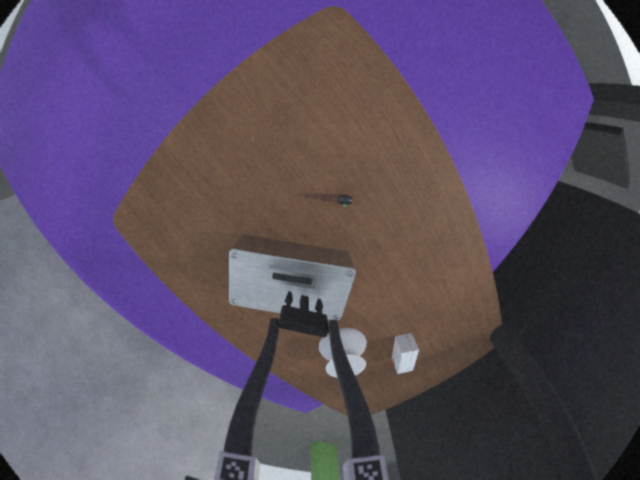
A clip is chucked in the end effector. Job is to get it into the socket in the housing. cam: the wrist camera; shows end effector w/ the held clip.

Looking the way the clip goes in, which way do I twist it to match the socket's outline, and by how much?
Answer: Counterclockwise, 7°
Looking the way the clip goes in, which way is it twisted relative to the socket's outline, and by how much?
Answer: Clockwise, 7°
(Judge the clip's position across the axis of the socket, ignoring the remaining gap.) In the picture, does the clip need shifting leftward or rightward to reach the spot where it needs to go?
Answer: It needs shifting leftward.
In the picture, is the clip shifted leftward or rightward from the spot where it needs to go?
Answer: It's shifted rightward.
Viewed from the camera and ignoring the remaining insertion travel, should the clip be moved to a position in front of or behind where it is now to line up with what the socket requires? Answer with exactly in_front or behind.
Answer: in_front
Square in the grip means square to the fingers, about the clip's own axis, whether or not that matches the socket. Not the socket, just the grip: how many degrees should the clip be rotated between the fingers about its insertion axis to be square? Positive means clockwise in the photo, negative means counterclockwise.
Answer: -15°
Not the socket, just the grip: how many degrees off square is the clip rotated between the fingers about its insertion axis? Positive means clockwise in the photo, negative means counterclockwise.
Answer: 15°
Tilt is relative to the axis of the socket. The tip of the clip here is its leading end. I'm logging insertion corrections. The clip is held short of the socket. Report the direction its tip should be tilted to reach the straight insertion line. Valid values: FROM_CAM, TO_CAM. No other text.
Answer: TO_CAM
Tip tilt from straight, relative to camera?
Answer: 3° away from the camera.
